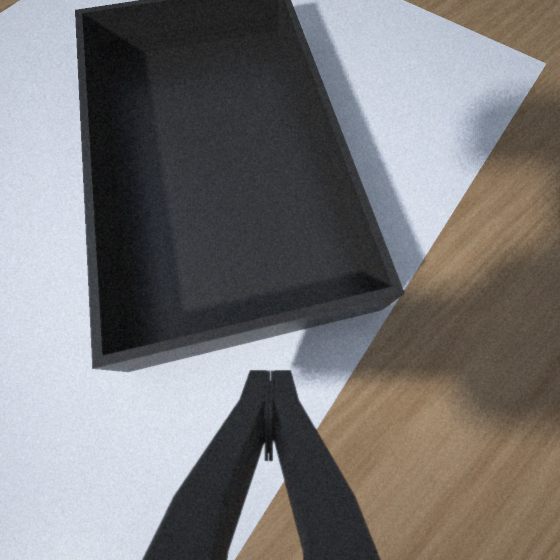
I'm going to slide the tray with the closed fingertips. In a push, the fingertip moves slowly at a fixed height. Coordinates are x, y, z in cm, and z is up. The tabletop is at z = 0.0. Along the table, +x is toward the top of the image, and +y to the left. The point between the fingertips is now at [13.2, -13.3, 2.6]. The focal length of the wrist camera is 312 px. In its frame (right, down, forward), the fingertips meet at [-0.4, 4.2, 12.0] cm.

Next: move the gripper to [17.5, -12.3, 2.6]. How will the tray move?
It slides along with almost no turn.
